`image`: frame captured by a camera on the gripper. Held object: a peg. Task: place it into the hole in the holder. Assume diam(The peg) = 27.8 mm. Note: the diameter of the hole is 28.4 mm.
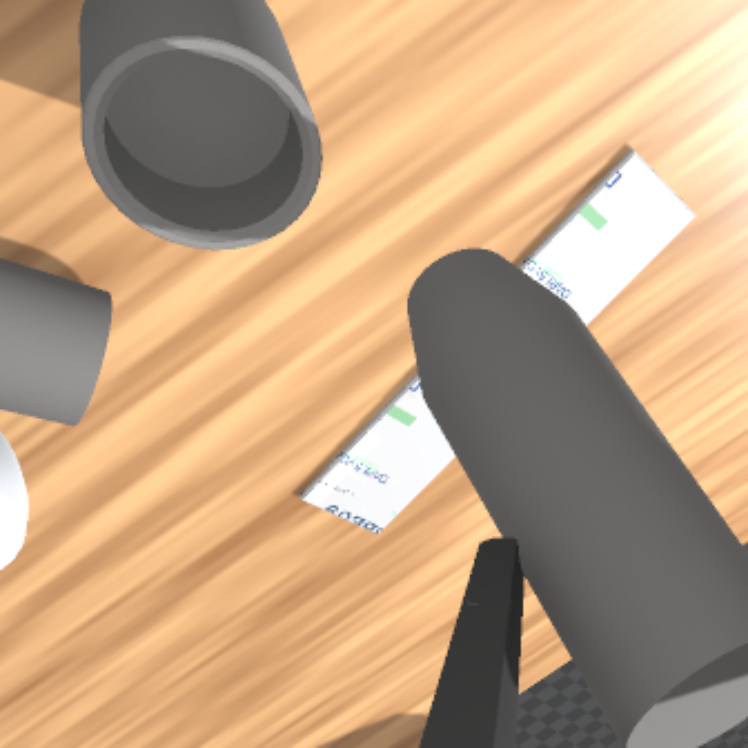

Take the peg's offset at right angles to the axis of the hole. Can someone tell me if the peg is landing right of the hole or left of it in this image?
It's landing right of it.
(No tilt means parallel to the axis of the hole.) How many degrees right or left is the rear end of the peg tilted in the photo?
7° right.
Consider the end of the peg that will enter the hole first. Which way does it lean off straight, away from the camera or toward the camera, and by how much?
Toward the camera, 11°
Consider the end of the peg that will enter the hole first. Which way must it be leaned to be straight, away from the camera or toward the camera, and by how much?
Away from the camera, 11°
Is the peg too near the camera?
No
